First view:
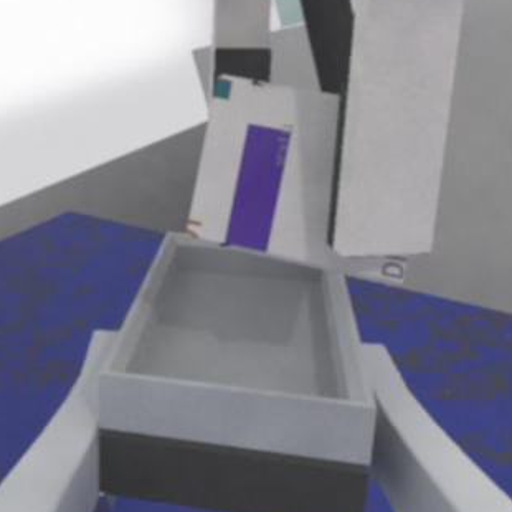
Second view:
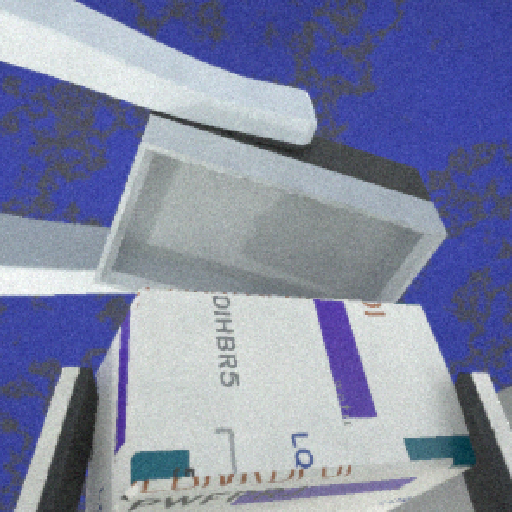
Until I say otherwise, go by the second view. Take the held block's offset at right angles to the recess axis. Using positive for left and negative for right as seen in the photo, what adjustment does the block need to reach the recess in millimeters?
-1.3 mm
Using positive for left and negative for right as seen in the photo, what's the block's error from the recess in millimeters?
+1.3 mm
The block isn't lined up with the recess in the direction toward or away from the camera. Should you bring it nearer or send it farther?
Nearer
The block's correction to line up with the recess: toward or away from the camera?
Toward
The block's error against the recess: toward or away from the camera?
Away
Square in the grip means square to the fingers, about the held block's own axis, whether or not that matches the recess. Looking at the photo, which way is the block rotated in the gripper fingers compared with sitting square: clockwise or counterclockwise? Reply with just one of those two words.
clockwise
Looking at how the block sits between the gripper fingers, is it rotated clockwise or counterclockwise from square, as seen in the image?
Clockwise
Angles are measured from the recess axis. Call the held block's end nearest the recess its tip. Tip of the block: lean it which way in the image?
Right
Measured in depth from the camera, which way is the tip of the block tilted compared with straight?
Toward the camera
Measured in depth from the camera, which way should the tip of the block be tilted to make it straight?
Away from the camera
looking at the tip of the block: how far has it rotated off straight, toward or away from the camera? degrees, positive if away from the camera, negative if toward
-12°
